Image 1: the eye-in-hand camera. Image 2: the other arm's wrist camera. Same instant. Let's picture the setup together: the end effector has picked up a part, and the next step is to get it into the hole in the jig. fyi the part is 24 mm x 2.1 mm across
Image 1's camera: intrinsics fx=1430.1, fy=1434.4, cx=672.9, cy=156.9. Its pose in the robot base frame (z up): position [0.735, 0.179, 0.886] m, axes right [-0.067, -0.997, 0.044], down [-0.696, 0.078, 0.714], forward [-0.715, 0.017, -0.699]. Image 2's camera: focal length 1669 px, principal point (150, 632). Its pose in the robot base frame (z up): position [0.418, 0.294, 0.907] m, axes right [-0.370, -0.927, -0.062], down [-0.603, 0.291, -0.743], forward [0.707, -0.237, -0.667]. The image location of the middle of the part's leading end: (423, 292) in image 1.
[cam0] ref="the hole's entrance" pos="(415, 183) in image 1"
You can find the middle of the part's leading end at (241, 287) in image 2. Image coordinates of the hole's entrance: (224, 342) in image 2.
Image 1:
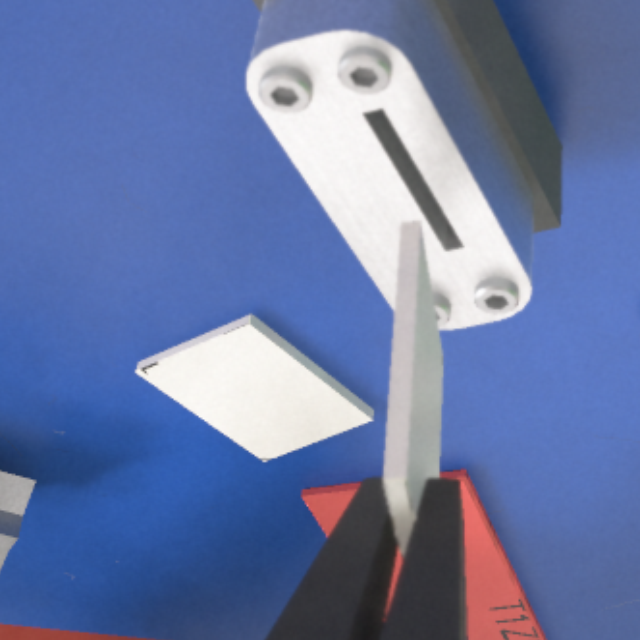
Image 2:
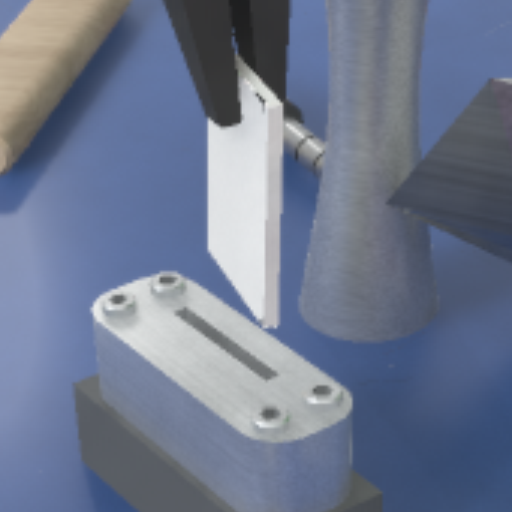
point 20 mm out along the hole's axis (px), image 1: (400, 321)
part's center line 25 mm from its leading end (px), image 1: (413, 486)
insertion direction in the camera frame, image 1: [-0.04, -0.71, 0.70]
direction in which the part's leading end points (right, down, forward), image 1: [-0.08, -0.70, 0.70]
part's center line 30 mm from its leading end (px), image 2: (243, 84)
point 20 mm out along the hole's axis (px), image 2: (220, 222)
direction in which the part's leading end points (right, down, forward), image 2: [0.03, 0.76, 0.65]
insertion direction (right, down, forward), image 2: [0.06, 0.74, 0.67]
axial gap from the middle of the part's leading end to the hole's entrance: 11.9 mm
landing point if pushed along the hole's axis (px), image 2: (243, 358)
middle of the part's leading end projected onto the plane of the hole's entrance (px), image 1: (431, 213)

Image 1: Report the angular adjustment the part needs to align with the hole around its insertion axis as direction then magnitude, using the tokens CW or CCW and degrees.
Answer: CCW 16

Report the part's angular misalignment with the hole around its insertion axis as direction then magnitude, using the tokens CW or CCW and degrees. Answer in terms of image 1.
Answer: CW 16

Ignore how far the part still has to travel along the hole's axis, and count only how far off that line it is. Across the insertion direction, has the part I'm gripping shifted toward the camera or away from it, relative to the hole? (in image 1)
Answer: It has shifted away from the camera.

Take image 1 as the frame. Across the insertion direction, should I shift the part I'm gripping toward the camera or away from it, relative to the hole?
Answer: I should shift it toward the camera.

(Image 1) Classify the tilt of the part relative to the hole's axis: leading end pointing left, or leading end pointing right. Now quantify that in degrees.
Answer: left, 2°

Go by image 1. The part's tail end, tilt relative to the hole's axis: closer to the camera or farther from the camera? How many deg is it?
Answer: closer, 1°
